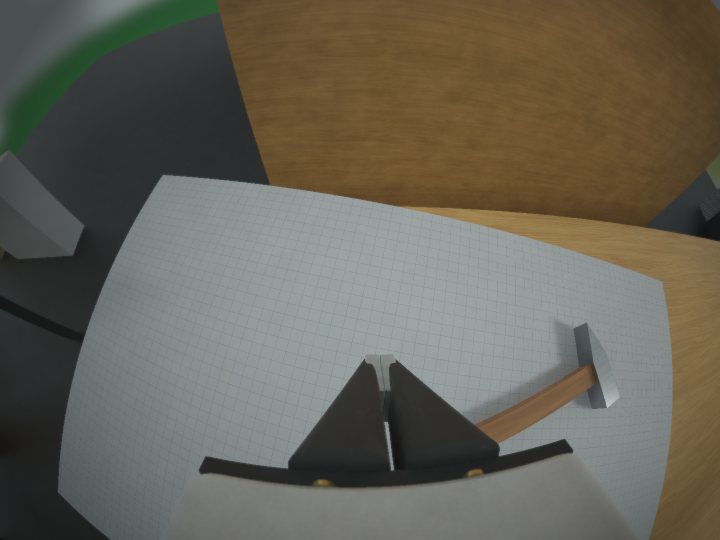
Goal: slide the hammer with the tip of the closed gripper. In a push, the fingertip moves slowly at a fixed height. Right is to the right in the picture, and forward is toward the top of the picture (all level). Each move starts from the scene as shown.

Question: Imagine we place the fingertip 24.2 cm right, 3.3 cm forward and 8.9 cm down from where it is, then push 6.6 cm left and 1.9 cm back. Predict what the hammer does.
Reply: It slides, and turns counterclockwise by about 50° (seen from above).

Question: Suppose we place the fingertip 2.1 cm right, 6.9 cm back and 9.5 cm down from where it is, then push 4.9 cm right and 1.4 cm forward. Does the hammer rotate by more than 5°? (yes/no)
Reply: no

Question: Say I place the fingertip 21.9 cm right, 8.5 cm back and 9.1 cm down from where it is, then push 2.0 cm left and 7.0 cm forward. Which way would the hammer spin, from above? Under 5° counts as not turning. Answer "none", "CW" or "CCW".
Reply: none

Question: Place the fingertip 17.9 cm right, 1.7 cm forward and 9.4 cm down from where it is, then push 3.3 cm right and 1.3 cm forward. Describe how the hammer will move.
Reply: It slides, and turns clockwise by about 35° (seen from above).

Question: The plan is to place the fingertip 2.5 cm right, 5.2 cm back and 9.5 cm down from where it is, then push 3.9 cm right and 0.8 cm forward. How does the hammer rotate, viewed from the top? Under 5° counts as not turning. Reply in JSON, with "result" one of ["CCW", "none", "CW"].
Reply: {"result": "none"}

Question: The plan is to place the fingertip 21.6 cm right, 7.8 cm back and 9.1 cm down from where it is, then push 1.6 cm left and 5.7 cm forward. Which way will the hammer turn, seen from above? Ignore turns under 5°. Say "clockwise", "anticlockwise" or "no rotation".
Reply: no rotation
